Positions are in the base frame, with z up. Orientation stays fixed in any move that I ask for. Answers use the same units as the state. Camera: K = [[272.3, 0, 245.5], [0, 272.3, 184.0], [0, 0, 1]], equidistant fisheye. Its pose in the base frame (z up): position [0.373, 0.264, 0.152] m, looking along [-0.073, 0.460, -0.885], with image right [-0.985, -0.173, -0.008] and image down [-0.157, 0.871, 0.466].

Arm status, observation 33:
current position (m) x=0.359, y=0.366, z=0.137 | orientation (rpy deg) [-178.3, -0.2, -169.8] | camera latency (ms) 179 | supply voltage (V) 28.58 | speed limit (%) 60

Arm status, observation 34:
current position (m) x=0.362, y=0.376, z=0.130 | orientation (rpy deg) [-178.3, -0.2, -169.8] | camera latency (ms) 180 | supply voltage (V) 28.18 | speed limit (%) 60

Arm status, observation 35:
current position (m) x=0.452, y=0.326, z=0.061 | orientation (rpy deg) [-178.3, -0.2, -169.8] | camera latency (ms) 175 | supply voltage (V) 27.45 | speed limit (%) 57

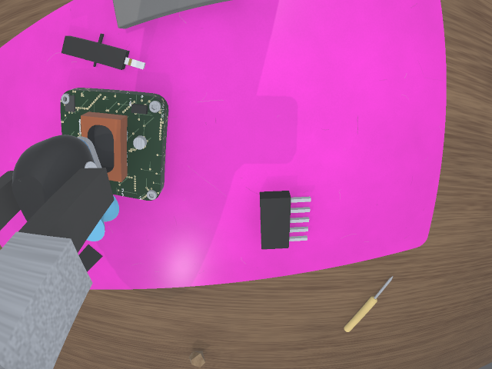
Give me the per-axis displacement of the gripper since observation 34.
x=0.090, y=-0.050, z=-0.069

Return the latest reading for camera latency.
175 ms

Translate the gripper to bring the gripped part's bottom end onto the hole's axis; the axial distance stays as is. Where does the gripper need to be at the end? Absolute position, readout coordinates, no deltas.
x=0.449, y=0.323, z=0.061
